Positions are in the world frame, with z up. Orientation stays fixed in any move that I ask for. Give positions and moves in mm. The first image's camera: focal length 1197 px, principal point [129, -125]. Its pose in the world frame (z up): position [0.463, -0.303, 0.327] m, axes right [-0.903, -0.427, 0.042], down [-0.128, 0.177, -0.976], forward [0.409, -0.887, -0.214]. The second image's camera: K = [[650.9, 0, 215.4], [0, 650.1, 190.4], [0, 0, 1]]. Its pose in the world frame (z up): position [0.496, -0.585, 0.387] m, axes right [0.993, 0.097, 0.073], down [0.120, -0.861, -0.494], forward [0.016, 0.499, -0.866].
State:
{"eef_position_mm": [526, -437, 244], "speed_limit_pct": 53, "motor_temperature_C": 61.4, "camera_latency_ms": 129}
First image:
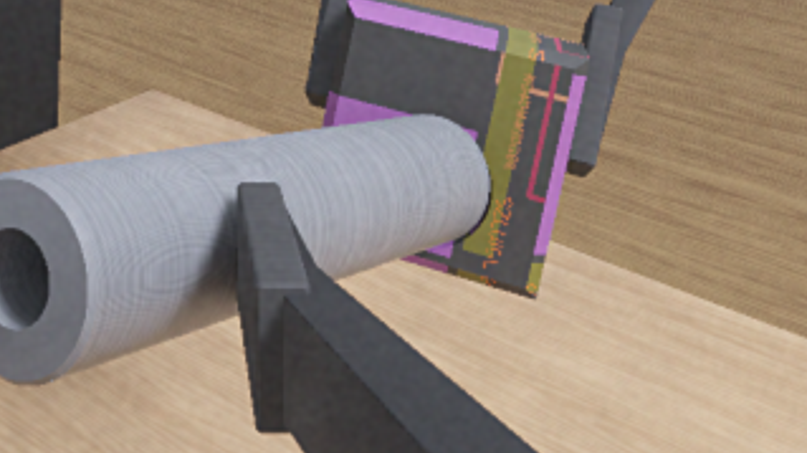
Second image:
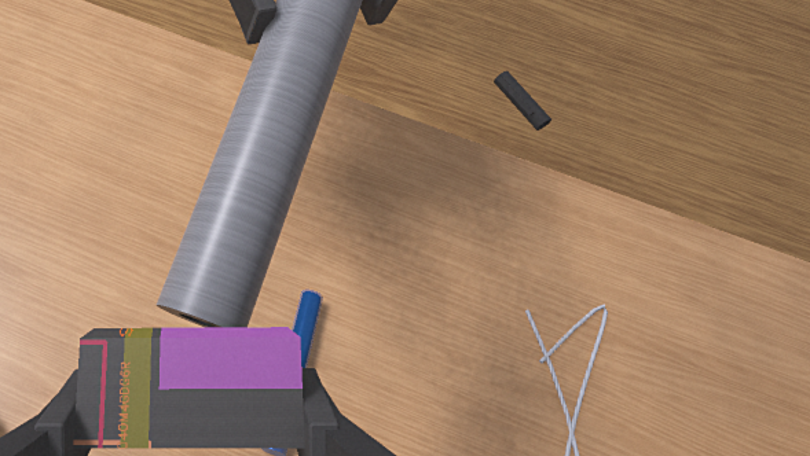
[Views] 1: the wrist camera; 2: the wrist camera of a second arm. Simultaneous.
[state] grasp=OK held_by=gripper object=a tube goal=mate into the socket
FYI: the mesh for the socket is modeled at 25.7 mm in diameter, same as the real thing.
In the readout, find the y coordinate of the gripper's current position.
-437 mm
